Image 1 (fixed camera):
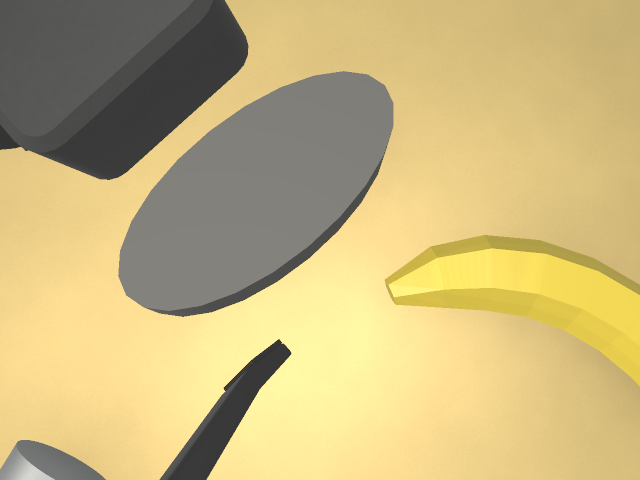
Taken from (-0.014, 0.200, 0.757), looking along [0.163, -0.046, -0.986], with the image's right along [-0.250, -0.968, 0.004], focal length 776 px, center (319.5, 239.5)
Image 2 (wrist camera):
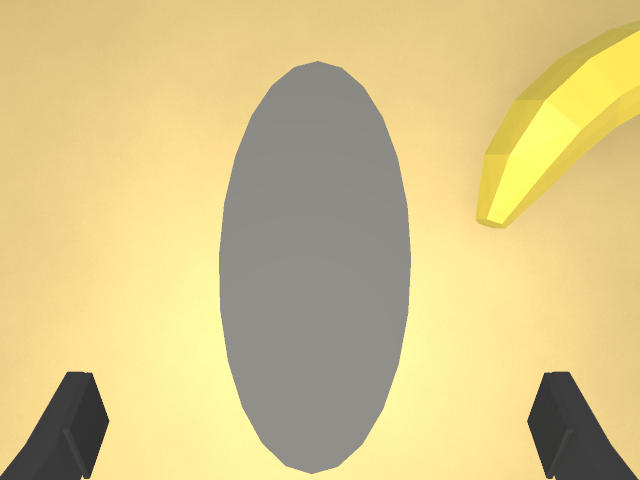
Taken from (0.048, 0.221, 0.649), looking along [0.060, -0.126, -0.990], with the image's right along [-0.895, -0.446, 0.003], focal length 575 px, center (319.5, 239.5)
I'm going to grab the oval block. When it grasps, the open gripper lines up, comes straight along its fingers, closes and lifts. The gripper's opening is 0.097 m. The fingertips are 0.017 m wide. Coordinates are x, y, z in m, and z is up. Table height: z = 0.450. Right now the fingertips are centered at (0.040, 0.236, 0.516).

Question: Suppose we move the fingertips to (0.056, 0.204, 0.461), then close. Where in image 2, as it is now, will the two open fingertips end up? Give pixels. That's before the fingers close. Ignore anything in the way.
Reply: (171, 262) and (466, 263)

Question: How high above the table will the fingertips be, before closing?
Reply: 0.011 m

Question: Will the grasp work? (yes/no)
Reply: yes

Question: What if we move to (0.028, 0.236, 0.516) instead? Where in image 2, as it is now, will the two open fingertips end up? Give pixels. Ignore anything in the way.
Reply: (148, 421) and (583, 421)
